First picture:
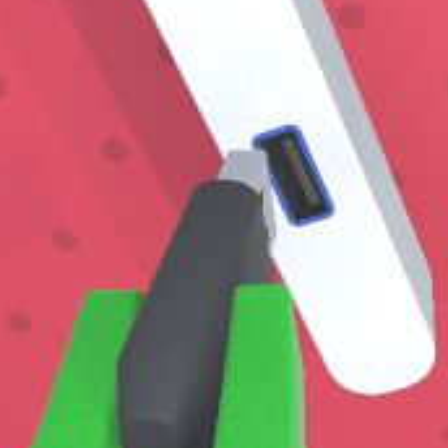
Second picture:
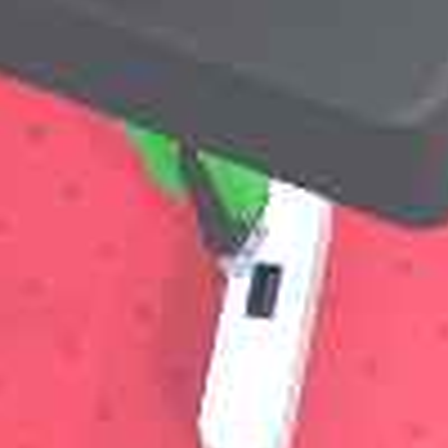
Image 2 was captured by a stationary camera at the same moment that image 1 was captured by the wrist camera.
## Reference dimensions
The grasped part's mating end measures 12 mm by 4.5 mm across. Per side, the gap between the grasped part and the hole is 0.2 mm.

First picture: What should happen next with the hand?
Tilt the grasped part's back end 4° to the right and 4° nearer to the camera, pivoting on its tip. Roll it 17° anticlockwise, as seen from its back end. Move the grasped part 5 mm to the right and 1 mm further from the camera. Then guide it straight in.
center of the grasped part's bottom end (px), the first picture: [253, 192]
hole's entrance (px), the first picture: [294, 177]
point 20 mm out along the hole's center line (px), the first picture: [281, 256]
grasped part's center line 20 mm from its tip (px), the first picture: [220, 286]
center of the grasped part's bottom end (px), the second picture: [247, 254]
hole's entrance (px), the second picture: [263, 290]
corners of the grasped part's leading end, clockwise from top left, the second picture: [251, 227], [270, 234], [244, 281], [224, 274]
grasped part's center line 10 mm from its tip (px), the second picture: [239, 227]
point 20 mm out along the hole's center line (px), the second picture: [257, 236]
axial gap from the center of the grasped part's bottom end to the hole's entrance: 8 mm
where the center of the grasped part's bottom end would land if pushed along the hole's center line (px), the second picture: [250, 275]
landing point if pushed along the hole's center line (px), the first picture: [260, 163]
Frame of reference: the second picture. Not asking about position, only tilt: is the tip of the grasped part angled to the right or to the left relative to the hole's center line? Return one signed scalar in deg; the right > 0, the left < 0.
5
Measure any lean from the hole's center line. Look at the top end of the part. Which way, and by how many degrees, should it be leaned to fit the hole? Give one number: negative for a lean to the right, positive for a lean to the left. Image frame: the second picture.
-5°
